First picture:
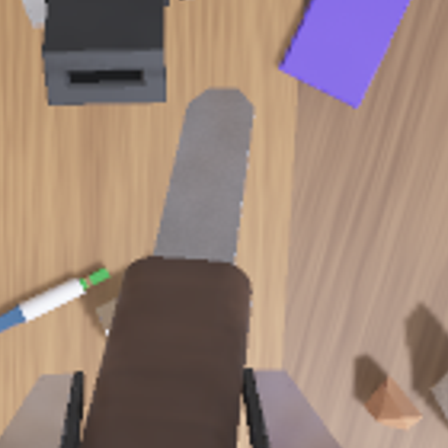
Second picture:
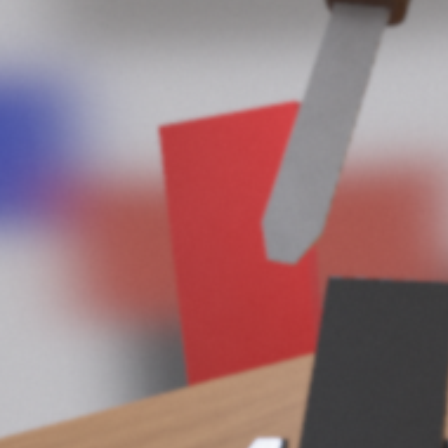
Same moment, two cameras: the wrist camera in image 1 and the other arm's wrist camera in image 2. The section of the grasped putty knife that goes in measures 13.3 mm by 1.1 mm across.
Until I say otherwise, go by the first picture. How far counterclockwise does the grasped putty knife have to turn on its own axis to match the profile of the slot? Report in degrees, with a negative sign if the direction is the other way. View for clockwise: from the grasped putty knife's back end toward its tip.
0.3
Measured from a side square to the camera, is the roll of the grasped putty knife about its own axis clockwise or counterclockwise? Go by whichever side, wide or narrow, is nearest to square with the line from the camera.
counterclockwise
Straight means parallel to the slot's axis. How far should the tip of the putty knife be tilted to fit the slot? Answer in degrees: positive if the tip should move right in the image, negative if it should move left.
-8.0°
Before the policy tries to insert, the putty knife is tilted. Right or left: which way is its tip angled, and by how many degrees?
Right, 8.0 degrees
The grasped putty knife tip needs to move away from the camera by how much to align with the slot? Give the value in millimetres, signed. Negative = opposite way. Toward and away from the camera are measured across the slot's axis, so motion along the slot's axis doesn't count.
1
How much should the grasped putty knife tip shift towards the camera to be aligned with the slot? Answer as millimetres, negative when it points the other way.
-1
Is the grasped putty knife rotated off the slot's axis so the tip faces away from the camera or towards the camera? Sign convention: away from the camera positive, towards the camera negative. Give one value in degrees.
6.6
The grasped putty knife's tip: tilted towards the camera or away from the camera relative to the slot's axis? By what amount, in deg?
away, 6.6°
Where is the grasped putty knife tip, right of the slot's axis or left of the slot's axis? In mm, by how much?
right, 25 mm
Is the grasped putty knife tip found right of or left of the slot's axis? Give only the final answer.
right
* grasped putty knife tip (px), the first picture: [224, 89]
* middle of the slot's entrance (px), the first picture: [105, 78]
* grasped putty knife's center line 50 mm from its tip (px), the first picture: [199, 228]
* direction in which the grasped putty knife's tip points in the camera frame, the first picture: [0.13, -0.64, 0.76]
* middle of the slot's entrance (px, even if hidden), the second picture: [394, 296]
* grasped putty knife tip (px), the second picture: [281, 261]
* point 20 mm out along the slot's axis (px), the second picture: [404, 216]
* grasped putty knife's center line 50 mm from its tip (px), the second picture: [343, 67]
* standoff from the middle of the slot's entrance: 6 mm
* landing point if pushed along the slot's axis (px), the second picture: [276, 287]
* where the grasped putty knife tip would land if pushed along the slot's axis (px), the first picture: [222, 71]
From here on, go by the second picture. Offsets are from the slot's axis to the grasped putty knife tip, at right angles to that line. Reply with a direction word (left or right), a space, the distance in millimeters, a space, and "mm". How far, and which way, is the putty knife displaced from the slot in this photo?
left 24 mm
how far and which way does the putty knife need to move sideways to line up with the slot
24 mm right
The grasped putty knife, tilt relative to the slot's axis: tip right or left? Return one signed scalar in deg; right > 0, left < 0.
-6.3
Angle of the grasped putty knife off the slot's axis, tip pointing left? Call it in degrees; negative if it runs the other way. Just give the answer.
6.3
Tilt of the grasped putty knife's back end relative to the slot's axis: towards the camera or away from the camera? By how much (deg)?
towards, 8.3°
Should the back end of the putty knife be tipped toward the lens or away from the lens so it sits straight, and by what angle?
Away from the lens, 8.3°
